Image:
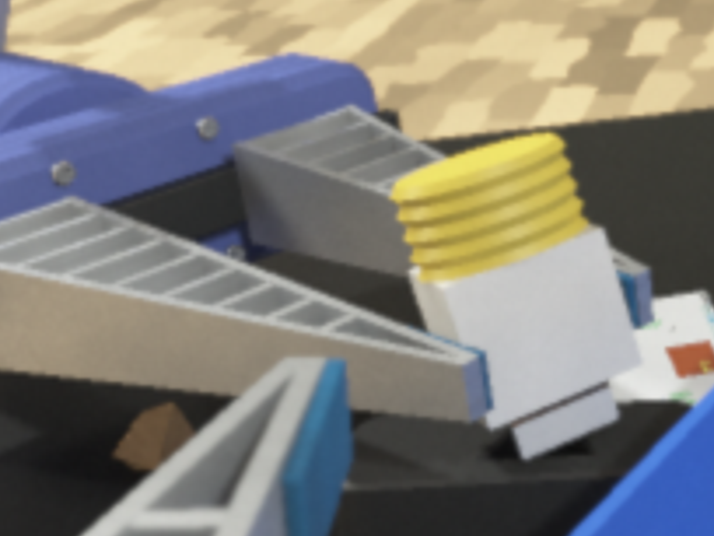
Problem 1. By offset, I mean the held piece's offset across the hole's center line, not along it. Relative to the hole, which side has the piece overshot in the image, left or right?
Right
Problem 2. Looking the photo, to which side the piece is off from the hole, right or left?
Right
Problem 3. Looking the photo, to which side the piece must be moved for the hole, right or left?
Left
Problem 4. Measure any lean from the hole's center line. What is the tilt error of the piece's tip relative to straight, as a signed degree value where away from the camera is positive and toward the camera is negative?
-8°
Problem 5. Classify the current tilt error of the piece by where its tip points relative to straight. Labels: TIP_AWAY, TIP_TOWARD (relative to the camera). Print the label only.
TIP_TOWARD
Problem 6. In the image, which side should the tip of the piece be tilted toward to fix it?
Left
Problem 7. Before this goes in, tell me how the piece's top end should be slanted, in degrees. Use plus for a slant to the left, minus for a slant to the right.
-9°
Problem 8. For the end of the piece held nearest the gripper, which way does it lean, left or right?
left
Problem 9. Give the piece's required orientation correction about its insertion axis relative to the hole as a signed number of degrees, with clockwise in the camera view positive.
31°
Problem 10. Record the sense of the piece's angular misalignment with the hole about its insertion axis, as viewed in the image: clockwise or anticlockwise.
anticlockwise
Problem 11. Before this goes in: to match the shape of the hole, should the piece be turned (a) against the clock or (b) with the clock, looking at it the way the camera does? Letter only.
b
